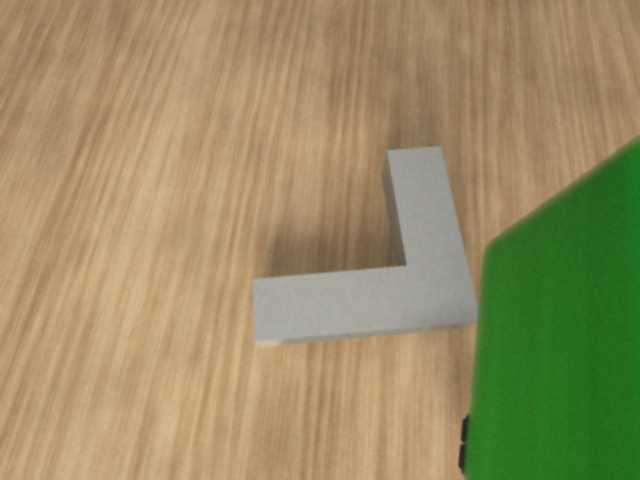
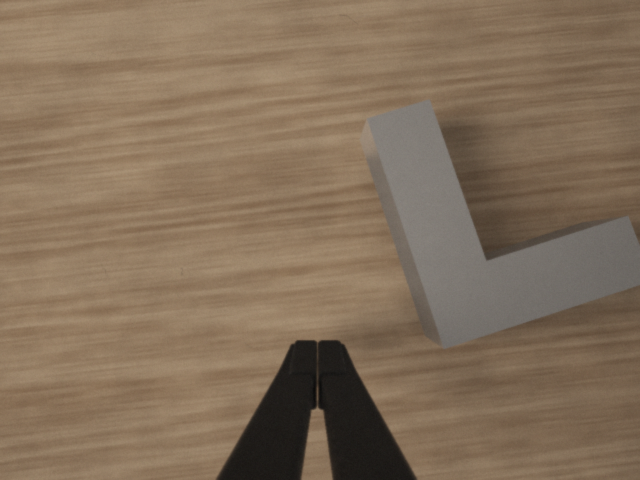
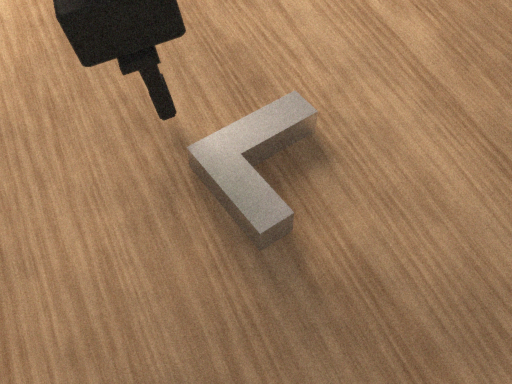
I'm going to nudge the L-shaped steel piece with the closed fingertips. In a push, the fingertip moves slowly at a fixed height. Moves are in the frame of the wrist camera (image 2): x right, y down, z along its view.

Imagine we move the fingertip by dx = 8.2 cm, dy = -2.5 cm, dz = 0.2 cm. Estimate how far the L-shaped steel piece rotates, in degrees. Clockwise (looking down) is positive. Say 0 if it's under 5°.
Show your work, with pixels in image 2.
The push goes from (317, 355) to (523, 290).
In image 2, it goes mostly right.
The center of mass is at (473, 241). Projected to the push's height, it's at (478, 241).
The push's line passes below the center of mass.
Pushing right, below the center of mass, turns it counterclockwise.
Answer: -39

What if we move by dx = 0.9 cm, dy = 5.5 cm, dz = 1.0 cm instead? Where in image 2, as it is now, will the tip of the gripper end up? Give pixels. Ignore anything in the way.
(340, 477)

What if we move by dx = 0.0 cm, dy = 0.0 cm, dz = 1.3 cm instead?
(317, 344)

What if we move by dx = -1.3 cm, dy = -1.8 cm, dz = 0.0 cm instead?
(284, 309)

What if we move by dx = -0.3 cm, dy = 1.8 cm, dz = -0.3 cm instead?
(311, 406)
